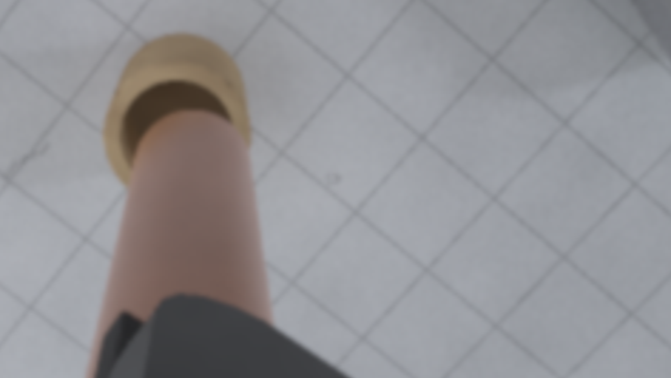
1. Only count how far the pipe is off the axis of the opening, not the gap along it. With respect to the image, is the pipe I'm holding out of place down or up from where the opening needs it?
down

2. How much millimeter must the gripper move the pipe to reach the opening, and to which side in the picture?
2.2 mm to the left

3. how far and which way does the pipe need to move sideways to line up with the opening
2.2 mm left

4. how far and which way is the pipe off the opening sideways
2.2 mm right
